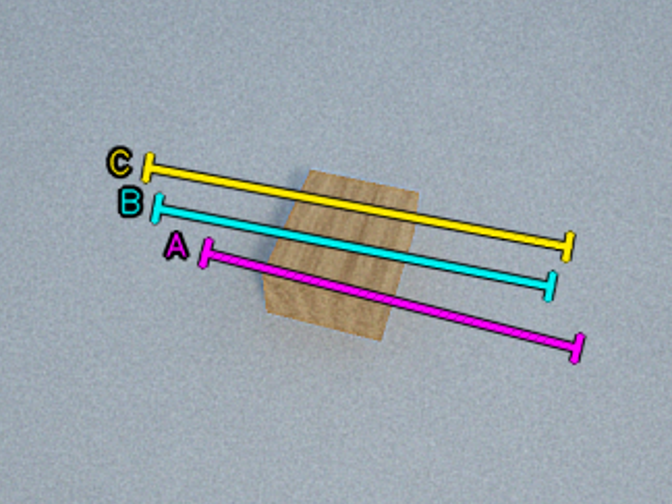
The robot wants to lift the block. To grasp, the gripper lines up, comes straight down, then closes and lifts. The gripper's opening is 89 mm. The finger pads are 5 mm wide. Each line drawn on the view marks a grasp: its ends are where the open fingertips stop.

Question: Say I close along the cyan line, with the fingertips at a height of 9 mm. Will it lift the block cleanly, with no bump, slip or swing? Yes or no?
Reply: Yes
